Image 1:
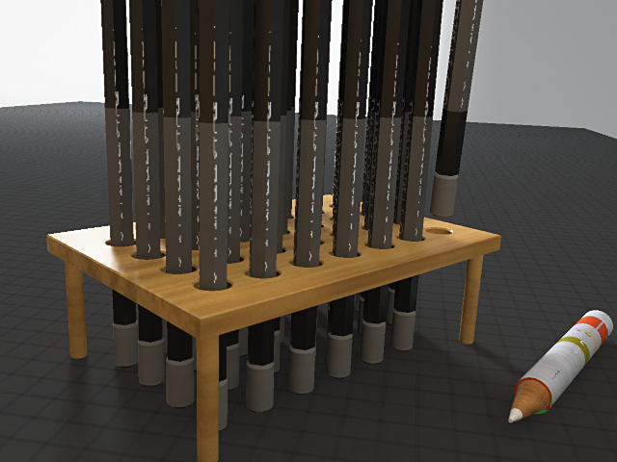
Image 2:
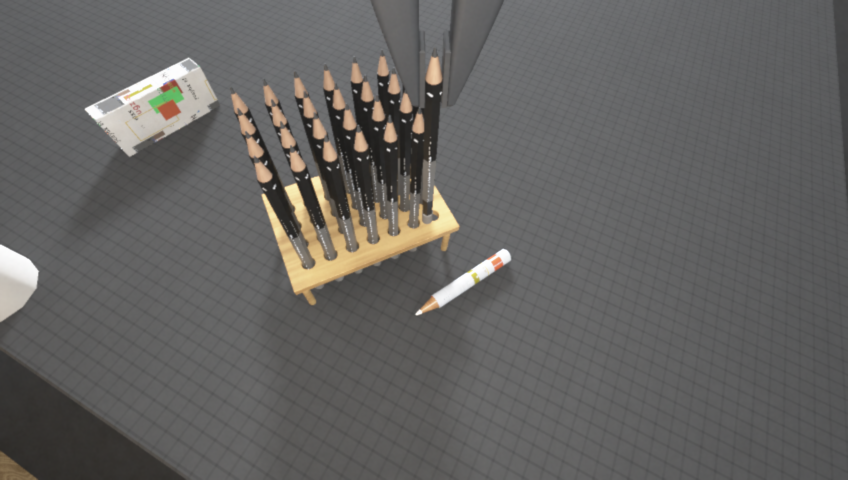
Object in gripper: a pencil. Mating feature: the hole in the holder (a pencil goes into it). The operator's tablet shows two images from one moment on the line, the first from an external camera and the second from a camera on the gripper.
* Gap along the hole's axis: 7.6 mm
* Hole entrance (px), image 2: (432, 215)
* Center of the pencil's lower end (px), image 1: (441, 215)
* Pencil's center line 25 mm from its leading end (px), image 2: (427, 203)
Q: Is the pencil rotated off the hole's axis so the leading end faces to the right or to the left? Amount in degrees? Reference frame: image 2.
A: Right, 1.4°
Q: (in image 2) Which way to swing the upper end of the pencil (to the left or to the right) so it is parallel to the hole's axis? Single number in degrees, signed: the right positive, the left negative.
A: 1.4
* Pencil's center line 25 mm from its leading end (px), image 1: (451, 138)
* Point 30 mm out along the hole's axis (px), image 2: (436, 190)
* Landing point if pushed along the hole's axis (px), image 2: (426, 225)
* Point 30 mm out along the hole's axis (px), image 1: (447, 141)
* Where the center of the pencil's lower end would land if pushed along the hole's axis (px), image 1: (438, 237)
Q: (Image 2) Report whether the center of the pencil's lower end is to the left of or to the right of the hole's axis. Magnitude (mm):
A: Left, 3.7 mm
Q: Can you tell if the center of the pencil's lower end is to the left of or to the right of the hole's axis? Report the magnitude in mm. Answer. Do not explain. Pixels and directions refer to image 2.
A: Left, 3.7 mm
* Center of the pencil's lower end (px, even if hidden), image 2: (427, 219)
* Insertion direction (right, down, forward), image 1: [-0.04, 0.97, 0.25]
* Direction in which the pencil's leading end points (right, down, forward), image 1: [-0.04, 0.92, 0.39]
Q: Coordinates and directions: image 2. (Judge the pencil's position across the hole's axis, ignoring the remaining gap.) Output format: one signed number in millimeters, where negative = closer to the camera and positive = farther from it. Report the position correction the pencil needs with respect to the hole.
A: 9.1
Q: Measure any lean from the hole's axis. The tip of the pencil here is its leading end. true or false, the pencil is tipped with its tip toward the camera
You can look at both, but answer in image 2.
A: false
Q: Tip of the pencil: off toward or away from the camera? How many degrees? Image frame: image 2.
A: Away, 8.2°
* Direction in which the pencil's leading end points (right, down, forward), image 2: [-0.01, 0.36, 0.93]
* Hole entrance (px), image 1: (438, 230)
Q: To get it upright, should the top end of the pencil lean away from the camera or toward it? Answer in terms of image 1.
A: away
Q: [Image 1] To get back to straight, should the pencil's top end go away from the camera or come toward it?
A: Away
